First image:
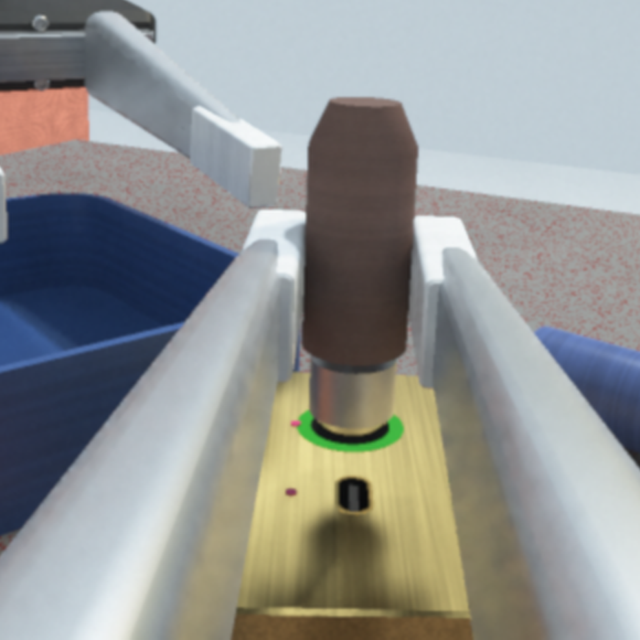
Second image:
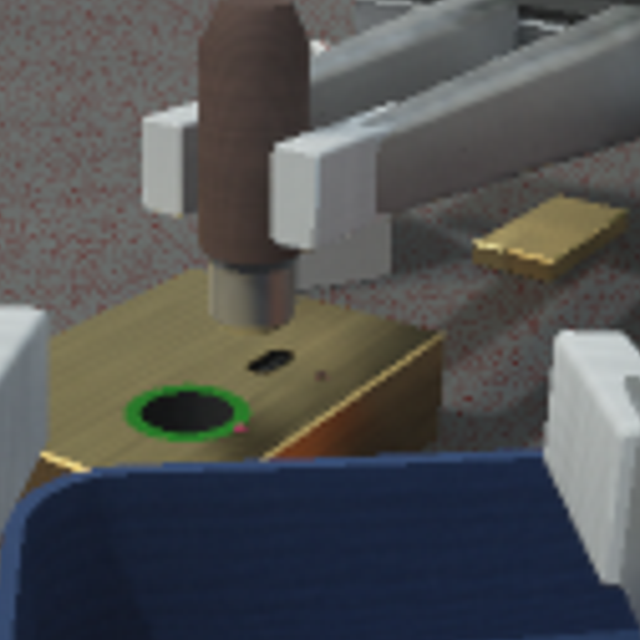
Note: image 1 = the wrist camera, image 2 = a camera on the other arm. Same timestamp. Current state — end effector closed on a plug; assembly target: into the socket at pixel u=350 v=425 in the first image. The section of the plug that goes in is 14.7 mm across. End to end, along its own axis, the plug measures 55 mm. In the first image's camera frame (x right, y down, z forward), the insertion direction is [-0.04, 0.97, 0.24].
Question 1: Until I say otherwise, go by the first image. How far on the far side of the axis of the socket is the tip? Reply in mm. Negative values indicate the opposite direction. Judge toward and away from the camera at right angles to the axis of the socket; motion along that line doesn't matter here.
-17.4
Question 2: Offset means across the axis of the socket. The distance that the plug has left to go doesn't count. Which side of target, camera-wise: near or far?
Near.
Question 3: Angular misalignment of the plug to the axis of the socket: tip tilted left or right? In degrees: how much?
0.0 degrees
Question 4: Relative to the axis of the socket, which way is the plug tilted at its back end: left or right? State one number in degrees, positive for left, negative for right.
0.0
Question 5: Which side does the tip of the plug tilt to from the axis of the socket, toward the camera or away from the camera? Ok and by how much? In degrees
0.0 degrees
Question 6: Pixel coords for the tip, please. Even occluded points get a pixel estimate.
(350, 420)
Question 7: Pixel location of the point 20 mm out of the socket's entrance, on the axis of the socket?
(354, 328)
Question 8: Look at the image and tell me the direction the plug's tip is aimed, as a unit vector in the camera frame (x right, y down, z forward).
[-0.04, 0.97, 0.24]
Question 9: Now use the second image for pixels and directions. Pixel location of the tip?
(252, 323)
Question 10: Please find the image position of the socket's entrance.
(187, 412)
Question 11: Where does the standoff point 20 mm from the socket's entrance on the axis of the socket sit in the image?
(186, 298)
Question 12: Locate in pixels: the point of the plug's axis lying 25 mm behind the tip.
(253, 182)
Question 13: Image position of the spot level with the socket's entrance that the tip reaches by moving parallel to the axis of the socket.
(251, 376)
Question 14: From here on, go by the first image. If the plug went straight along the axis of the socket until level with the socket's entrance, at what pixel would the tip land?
(348, 472)
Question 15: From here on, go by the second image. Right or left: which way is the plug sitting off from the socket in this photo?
right
